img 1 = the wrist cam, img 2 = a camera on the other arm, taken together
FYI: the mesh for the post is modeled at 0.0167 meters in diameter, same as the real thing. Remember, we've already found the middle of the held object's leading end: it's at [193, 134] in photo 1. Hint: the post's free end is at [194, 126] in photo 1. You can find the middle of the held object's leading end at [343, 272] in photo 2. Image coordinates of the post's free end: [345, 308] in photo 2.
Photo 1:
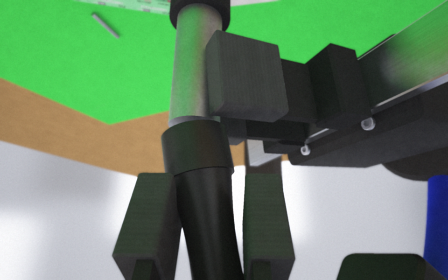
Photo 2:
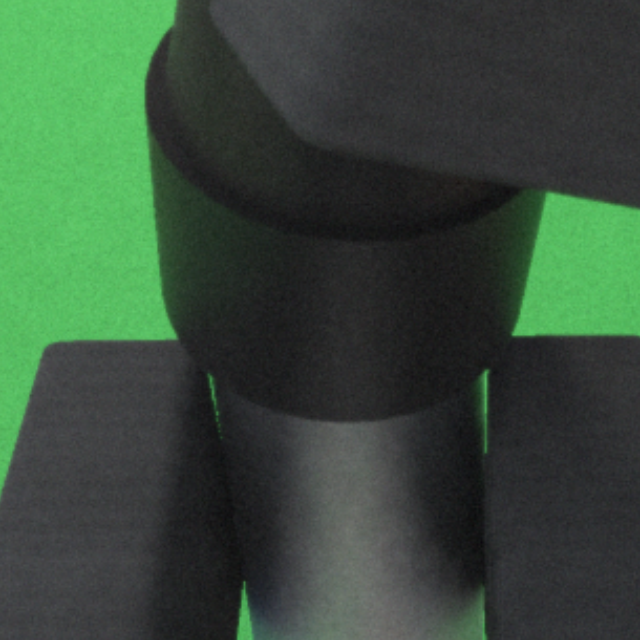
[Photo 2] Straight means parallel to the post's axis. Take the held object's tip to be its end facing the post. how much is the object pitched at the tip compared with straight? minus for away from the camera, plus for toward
-10°
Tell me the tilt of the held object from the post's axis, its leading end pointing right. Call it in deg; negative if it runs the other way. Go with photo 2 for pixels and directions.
-5
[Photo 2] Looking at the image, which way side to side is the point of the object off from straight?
Left
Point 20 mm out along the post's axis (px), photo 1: [190, 188]
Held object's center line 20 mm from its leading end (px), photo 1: [204, 195]
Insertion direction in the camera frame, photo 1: [0.01, -0.94, 0.35]
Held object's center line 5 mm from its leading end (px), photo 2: [347, 214]
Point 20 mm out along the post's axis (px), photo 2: [322, 8]
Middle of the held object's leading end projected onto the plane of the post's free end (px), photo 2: [346, 308]
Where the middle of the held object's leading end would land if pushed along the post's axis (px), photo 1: [194, 126]
